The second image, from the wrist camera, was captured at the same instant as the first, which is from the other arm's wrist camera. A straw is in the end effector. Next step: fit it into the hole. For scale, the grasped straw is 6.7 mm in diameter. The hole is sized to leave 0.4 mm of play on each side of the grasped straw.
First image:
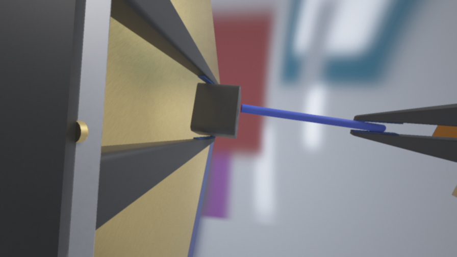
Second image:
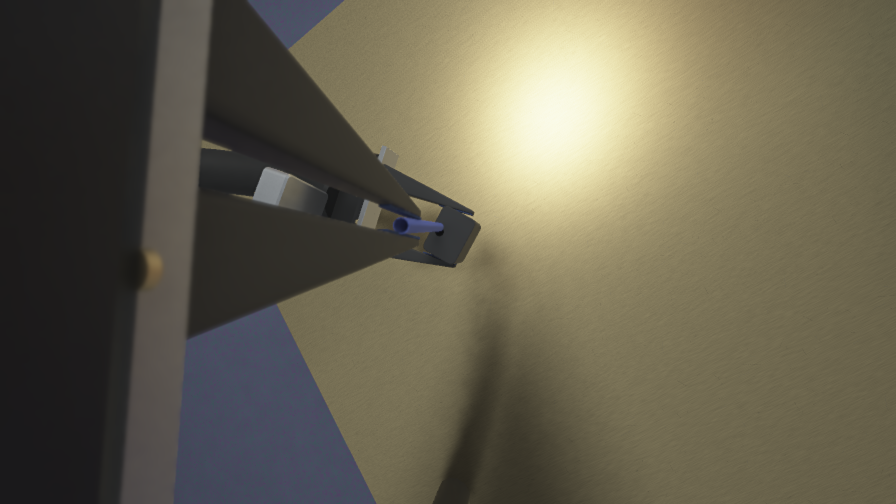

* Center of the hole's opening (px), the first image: [237, 112]
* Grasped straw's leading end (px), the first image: [241, 108]
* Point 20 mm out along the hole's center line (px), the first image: [262, 114]
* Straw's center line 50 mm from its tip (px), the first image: [300, 116]
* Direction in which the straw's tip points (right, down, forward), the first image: [-0.99, -0.13, -0.05]
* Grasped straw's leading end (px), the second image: [439, 227]
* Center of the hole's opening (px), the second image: [439, 231]
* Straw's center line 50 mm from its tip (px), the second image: [429, 226]
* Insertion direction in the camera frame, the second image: [0.24, 0.01, 0.97]
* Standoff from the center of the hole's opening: 2.4 mm
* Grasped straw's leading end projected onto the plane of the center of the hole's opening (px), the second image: [440, 227]
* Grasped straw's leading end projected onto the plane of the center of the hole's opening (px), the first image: [238, 108]
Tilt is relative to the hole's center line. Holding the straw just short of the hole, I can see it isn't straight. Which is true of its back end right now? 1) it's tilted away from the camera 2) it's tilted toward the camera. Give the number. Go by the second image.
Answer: 2
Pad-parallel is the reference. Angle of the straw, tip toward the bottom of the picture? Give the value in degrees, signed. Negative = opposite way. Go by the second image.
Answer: -6
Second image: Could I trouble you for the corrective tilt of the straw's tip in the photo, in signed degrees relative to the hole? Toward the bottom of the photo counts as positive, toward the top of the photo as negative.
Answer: +2°
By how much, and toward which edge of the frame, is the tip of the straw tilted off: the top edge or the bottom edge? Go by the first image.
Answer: 3° toward the top edge
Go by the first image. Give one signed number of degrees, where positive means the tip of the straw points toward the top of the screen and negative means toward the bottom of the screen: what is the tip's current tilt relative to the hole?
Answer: 3
